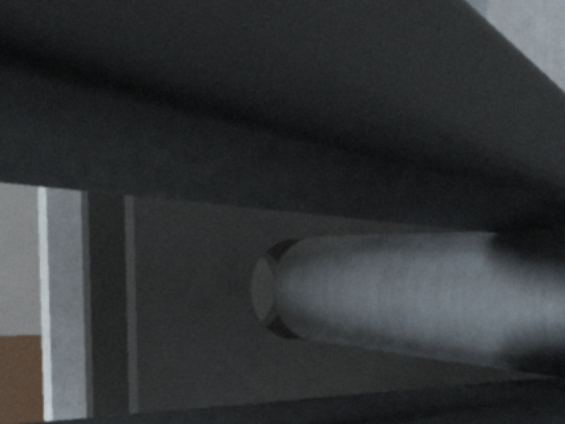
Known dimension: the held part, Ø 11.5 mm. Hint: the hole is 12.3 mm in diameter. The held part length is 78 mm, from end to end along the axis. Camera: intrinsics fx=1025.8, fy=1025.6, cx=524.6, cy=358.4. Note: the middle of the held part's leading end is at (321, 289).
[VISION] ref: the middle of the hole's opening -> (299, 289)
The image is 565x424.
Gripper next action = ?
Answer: Shift the held part 2.5 mm away from the camera. Then guide it straight in.
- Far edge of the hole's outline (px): (345, 291)
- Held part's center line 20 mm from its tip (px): (418, 294)
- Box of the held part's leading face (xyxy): [272, 236, 367, 340]
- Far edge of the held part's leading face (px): (367, 290)
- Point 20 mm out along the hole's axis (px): (384, 292)
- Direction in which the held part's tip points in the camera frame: [-0.61, -0.08, 0.79]
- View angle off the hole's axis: 25°
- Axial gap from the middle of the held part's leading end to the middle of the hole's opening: 10.7 mm
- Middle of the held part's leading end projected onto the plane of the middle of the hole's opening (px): (280, 288)
